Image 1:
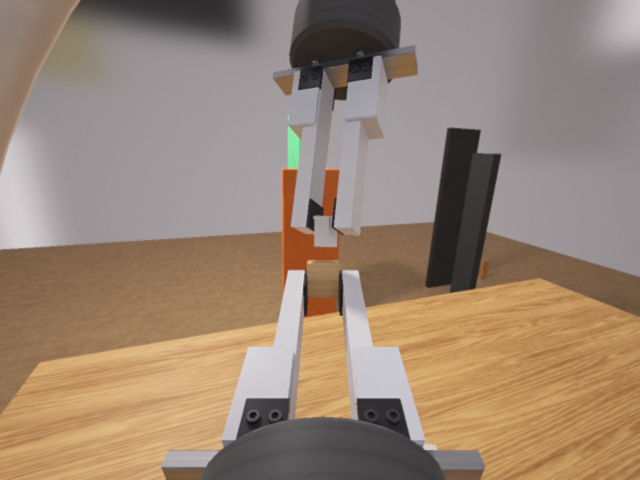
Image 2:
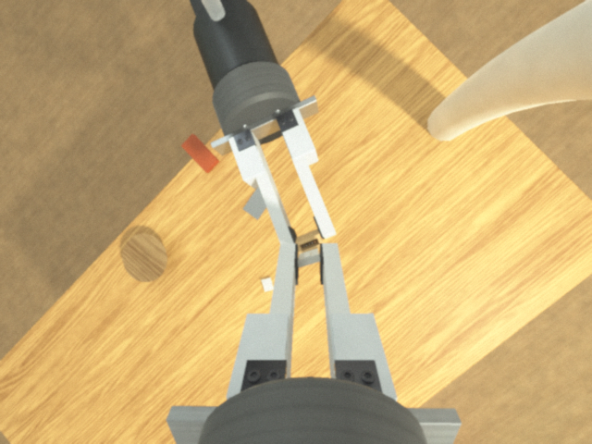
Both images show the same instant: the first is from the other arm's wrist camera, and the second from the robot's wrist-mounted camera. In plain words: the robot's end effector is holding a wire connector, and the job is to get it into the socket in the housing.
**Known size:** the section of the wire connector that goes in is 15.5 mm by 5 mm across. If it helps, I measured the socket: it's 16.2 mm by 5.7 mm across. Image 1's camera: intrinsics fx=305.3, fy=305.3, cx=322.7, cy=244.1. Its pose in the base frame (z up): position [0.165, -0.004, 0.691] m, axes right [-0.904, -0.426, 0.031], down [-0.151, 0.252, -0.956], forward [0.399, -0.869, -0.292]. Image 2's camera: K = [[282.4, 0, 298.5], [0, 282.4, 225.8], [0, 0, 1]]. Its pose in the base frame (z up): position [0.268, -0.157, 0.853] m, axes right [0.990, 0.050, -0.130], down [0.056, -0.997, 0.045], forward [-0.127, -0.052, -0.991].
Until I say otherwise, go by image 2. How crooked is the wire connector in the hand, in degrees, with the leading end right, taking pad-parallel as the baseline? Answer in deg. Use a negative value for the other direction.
2
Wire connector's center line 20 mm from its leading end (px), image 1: [326, 217]
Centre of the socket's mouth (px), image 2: [309, 244]
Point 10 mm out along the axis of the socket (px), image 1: [323, 247]
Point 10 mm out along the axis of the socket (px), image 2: [309, 247]
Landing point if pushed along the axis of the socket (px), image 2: [309, 250]
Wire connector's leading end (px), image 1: [325, 246]
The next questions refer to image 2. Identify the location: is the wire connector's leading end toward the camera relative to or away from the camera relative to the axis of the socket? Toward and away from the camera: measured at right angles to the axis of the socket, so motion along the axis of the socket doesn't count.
Away
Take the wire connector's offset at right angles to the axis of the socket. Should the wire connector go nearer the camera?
Yes
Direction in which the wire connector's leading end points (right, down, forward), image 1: [-0.01, 0.99, 0.17]
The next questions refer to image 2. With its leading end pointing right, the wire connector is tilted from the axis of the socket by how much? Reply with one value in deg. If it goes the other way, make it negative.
1
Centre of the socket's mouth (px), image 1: [323, 262]
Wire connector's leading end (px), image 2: [309, 253]
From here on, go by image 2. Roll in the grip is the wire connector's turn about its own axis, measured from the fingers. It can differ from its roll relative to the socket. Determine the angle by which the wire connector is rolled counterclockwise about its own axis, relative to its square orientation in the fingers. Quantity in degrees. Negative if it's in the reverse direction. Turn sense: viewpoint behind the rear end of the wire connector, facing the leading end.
17
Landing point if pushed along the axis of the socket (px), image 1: [325, 260]
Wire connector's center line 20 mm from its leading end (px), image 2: [308, 260]
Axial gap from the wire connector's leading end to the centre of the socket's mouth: 10 mm
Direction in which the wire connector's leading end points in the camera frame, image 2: [0.06, -0.15, 0.99]
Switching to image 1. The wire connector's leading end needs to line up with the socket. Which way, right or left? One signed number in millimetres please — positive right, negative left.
-2
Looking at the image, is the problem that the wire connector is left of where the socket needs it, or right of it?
It's right of it.
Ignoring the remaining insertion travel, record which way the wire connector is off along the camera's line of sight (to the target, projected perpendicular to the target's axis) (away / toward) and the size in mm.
Away, 5 mm
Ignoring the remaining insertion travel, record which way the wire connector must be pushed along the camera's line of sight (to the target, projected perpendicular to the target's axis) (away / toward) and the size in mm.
Toward, 5 mm
